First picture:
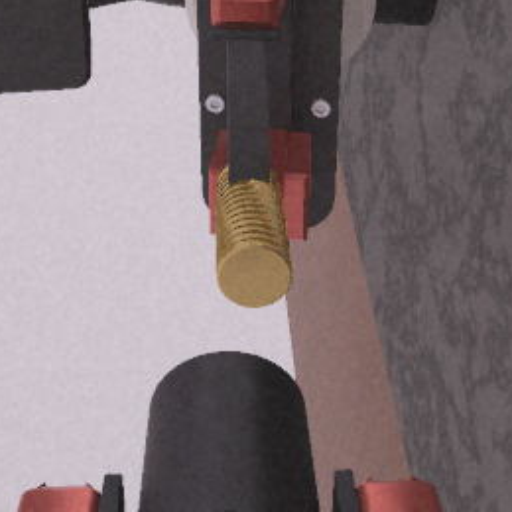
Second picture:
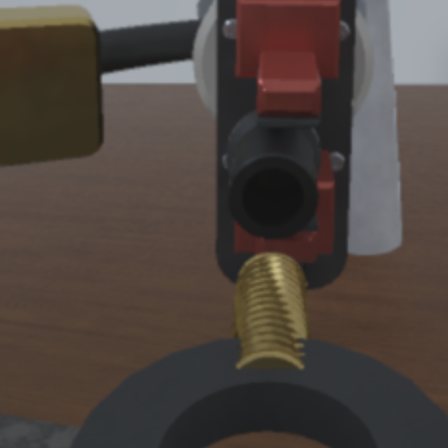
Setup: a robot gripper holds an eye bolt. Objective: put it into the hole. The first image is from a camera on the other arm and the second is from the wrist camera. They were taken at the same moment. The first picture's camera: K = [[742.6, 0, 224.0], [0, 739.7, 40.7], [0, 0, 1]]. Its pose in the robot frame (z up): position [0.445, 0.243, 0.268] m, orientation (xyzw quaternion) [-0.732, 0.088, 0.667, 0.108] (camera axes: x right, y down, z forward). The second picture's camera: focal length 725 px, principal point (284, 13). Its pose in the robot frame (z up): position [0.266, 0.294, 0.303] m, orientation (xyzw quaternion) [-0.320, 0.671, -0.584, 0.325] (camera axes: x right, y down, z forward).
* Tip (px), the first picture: (254, 278)
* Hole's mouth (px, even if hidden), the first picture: (227, 410)
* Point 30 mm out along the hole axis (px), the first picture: (224, 236)
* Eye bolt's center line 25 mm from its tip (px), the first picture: (247, 178)
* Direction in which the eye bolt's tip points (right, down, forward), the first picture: [0.01, 0.33, -0.94]
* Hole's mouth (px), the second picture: (273, 197)
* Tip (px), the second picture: (271, 283)
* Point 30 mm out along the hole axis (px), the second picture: (271, 295)
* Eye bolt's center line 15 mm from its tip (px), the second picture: (270, 349)
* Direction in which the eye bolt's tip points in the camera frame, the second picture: [-0.01, -0.17, 0.99]
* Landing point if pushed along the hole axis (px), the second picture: (272, 218)
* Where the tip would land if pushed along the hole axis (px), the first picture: (264, 409)
